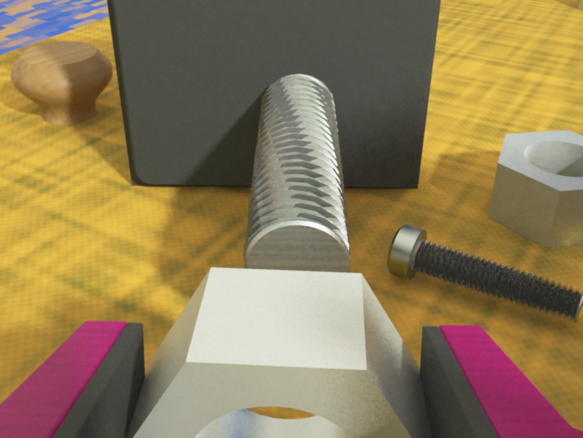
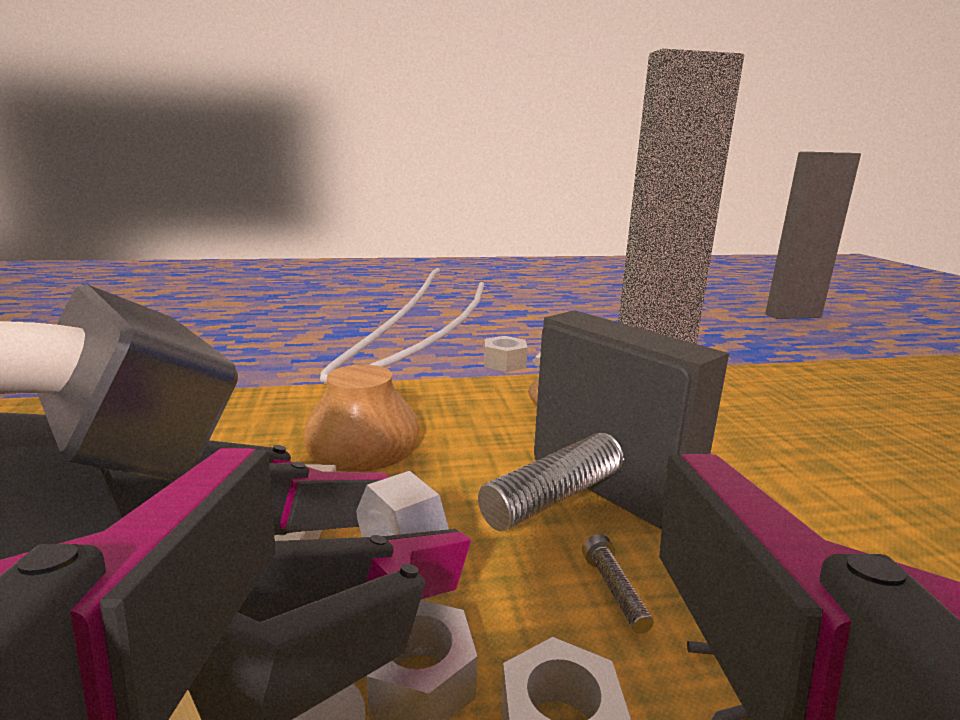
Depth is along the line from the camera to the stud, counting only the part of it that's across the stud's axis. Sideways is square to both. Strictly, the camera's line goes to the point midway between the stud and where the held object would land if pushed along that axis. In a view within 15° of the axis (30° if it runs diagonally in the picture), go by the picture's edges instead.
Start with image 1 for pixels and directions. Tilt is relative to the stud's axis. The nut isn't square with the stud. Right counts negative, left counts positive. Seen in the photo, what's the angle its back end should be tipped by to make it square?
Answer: -2.7°
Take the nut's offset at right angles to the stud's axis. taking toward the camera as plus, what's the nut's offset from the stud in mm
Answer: +6.9 mm
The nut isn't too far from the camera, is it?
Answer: No, it isn't.
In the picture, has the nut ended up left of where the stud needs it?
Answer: Yes
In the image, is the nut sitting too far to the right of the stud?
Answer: No
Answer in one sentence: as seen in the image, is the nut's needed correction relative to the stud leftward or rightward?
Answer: Its needed correction is rightward.
